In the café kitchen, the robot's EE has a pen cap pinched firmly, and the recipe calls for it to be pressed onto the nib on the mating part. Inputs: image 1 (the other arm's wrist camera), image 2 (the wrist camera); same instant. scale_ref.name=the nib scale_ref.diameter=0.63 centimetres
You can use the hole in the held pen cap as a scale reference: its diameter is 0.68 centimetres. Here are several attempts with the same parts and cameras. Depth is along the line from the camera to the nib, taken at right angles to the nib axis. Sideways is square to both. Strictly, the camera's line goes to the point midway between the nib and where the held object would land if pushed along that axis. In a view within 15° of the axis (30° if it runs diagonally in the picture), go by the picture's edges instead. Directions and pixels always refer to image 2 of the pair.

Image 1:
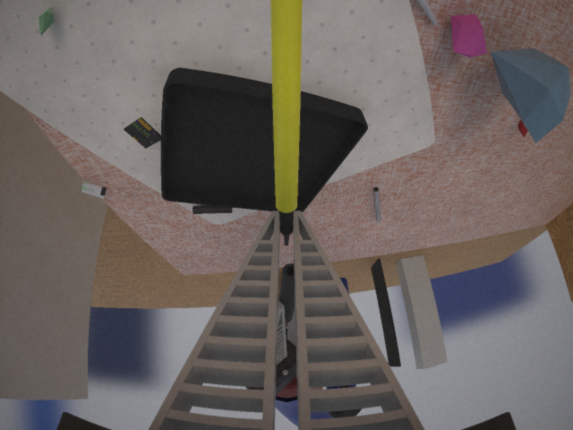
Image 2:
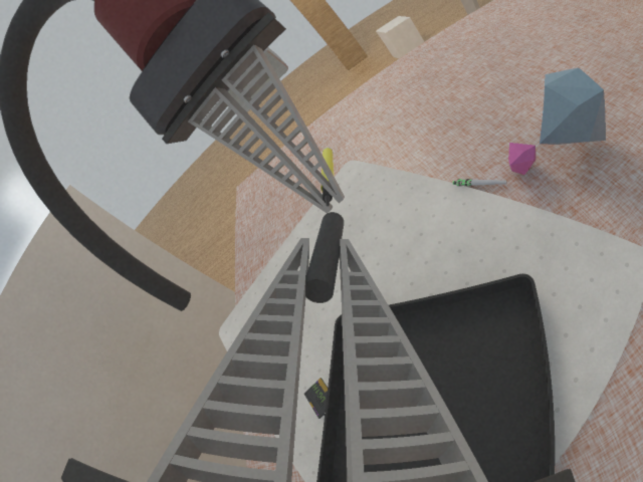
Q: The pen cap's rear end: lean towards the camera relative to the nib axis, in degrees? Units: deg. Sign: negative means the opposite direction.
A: 0
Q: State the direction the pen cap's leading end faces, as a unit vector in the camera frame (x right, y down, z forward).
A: [0.13, -0.51, 0.85]
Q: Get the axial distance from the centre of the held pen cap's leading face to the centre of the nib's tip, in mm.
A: 23.0

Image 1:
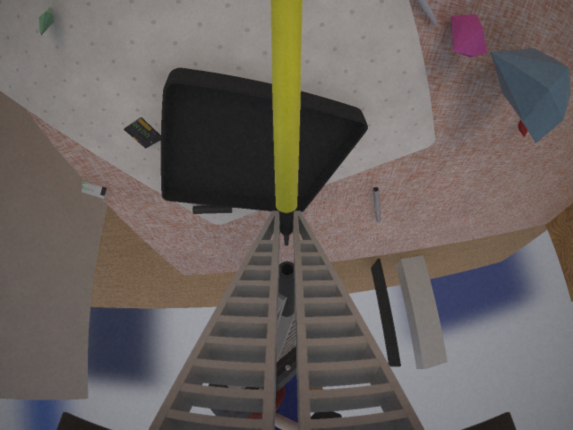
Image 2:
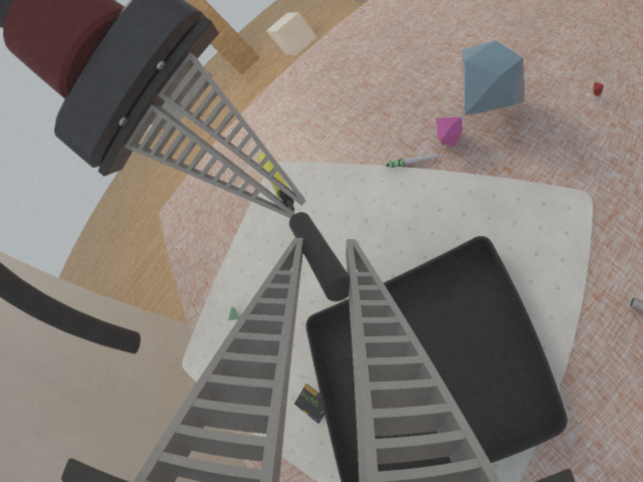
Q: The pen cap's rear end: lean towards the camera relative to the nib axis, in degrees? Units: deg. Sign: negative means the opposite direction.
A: -2
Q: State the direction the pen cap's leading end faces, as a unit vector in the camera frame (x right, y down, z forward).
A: [-0.32, -0.50, 0.80]
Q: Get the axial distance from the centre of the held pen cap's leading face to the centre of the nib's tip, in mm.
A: 18.0
